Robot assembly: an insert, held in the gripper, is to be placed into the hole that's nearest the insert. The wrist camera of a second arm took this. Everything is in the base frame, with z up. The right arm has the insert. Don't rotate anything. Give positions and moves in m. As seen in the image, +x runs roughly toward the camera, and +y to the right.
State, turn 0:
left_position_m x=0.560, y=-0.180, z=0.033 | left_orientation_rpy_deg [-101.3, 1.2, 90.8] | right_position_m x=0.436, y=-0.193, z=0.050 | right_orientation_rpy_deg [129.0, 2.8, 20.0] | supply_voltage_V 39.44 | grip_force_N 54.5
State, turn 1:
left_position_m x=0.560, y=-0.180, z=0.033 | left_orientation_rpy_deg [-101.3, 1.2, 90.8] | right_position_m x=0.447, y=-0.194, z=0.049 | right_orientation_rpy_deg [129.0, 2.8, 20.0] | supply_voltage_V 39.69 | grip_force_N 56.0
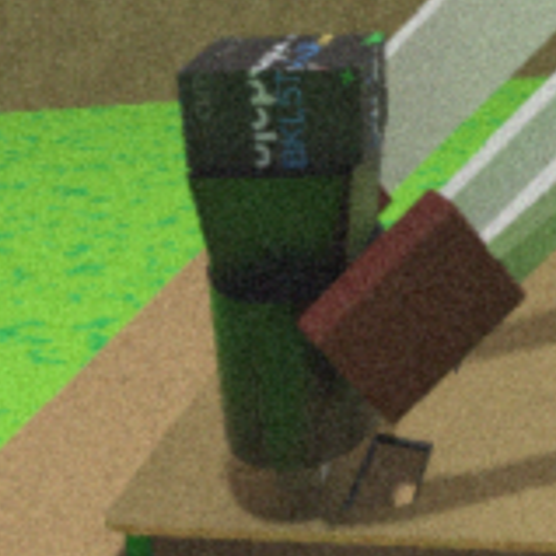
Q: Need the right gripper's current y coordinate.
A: -0.194
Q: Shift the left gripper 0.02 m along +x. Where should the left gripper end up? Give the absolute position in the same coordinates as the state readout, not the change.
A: x=0.580, y=-0.180, z=0.033
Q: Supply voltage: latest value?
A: 39.69 V
